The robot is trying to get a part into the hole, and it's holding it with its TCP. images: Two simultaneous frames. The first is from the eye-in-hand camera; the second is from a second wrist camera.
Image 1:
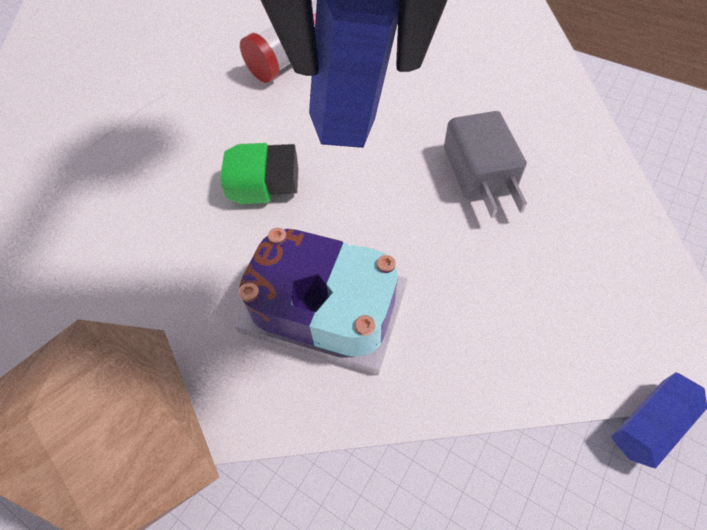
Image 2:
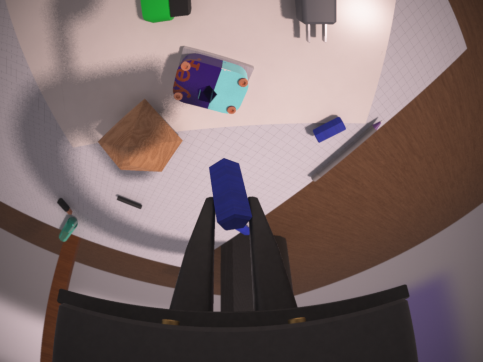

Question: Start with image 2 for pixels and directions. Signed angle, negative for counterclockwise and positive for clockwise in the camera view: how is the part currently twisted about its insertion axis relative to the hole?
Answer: -19°
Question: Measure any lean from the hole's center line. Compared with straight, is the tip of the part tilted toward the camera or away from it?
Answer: The tip is tilted 3° toward the camera.
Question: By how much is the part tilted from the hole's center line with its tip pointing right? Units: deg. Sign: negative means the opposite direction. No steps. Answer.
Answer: -10
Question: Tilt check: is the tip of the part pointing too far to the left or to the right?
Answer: left
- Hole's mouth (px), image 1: (310, 292)
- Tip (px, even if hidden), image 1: (341, 127)
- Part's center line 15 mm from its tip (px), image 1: (350, 72)
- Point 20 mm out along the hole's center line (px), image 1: (303, 262)
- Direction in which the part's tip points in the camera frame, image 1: [-0.13, 0.46, 0.88]
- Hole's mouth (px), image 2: (206, 94)
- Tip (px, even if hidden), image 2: (223, 166)
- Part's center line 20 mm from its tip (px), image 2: (230, 201)
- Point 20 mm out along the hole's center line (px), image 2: (203, 108)
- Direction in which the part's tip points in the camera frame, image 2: [-0.19, -0.80, 0.56]
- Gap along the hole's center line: 75.0 mm
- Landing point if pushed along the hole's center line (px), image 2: (226, 94)
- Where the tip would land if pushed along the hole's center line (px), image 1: (353, 291)
